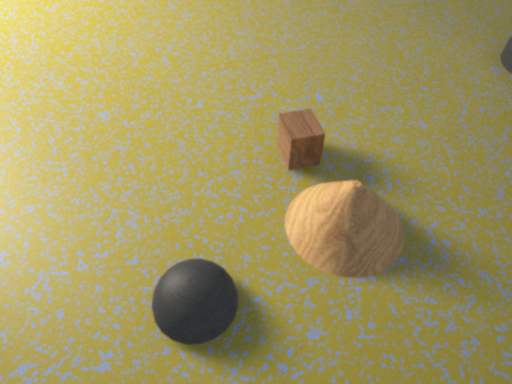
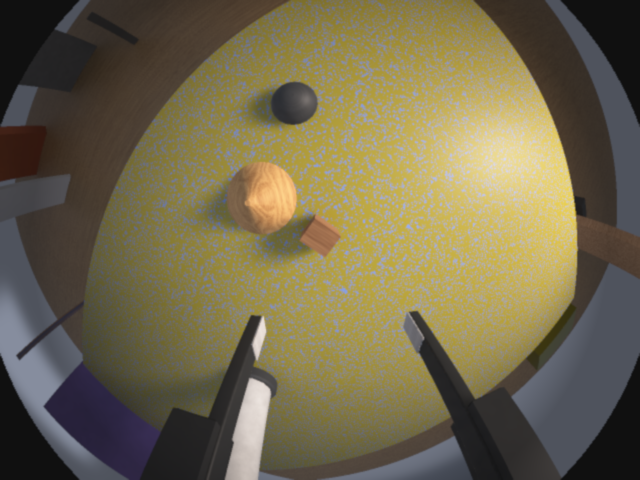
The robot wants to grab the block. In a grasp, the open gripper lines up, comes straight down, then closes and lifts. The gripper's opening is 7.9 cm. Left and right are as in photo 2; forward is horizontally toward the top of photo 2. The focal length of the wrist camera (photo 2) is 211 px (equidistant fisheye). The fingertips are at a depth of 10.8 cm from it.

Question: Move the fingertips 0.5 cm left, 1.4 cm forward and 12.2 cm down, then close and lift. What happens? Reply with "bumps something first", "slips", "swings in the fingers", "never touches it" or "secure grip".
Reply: secure grip

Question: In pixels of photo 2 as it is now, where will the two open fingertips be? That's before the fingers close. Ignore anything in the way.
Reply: (285, 238) and (359, 238)

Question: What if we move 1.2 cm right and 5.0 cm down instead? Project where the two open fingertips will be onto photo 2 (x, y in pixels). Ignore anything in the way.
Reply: (294, 282) and (396, 279)

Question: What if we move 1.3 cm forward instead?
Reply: (261, 304) and (409, 301)

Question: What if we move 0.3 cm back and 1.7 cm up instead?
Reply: (259, 348) and (413, 342)

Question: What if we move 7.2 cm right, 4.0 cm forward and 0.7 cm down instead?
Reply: (400, 250) and (499, 247)
